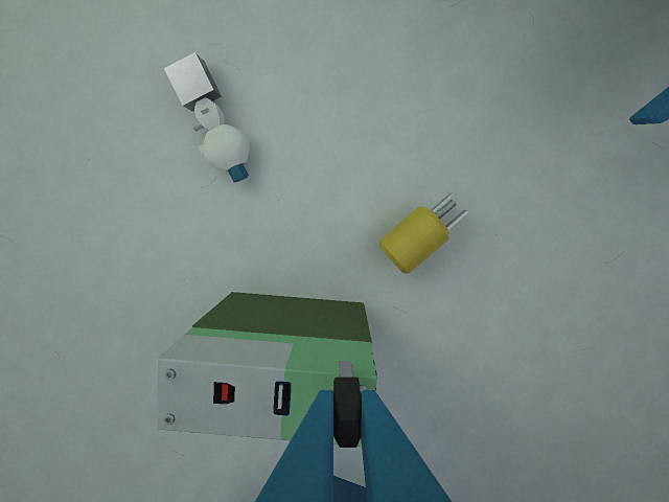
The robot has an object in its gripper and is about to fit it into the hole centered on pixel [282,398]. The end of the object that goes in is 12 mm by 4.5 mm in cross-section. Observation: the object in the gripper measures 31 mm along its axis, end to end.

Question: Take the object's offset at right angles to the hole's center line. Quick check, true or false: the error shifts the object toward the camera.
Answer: True
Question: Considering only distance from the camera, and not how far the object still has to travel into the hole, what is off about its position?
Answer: It is too close to the camera
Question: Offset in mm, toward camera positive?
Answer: 13.4 mm
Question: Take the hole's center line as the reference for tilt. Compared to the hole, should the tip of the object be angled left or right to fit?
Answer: Right.
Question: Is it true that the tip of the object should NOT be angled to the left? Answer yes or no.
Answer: yes
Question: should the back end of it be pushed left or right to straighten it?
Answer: left
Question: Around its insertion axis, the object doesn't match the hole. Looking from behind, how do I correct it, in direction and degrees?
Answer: Clockwise by 4.4°
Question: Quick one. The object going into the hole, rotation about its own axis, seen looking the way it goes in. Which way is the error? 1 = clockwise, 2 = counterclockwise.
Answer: 2
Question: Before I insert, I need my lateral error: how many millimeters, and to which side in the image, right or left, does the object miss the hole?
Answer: 22.1 mm, right
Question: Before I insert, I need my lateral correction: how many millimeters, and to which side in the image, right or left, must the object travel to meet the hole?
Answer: 22.1 mm, left
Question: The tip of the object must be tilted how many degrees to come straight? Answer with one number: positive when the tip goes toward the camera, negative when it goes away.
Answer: -5.9°
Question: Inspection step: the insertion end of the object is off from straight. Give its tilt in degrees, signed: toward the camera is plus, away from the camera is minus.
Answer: 5.9°
